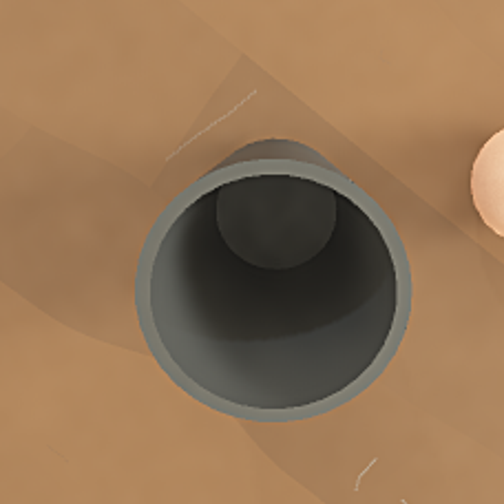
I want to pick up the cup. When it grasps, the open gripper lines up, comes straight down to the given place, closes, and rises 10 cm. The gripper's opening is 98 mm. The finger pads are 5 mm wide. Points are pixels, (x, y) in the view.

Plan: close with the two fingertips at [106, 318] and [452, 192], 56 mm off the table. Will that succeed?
Yes
